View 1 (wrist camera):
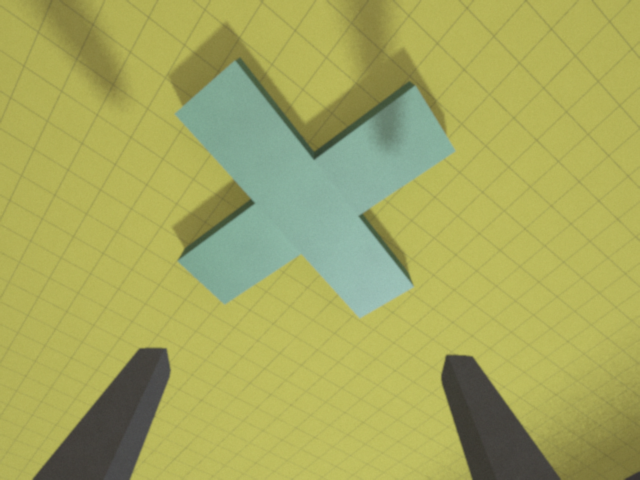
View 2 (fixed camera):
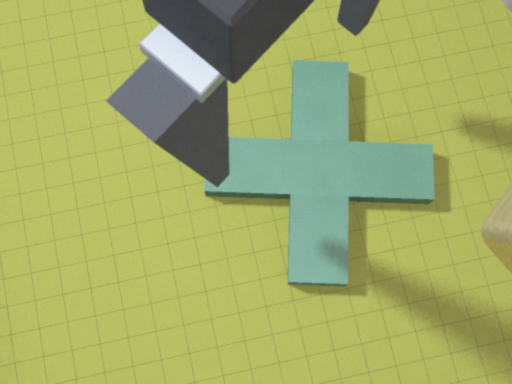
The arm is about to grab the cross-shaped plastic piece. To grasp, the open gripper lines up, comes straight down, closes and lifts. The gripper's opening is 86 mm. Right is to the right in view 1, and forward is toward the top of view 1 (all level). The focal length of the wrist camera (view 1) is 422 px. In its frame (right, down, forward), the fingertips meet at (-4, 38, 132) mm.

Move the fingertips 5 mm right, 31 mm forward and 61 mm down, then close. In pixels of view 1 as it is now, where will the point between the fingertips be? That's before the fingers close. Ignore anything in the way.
(322, 195)

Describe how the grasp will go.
It's held firmly, and lifts cleanly.

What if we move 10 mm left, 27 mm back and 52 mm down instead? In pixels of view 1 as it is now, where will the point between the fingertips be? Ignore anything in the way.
(287, 322)

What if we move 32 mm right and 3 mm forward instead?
(409, 355)

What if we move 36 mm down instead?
(309, 293)

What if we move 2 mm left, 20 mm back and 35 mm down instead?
(304, 335)

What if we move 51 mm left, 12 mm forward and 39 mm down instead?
(175, 264)

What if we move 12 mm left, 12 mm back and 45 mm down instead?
(280, 304)

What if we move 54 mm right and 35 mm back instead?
(460, 435)

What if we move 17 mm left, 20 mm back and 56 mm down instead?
(272, 303)
